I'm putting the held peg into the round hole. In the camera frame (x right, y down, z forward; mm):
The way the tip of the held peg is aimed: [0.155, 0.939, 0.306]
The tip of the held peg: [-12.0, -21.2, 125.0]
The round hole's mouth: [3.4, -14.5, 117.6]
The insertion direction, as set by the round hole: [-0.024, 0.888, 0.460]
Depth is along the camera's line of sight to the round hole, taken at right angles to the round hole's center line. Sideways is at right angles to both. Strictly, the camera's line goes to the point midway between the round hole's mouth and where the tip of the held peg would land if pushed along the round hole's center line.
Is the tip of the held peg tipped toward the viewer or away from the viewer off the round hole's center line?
Toward

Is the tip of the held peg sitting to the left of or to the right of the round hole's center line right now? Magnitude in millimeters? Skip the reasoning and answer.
Left, 15 mm

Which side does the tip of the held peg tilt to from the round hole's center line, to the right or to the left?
Right

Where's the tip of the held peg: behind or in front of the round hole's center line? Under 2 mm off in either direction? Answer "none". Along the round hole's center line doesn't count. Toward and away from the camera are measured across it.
Behind
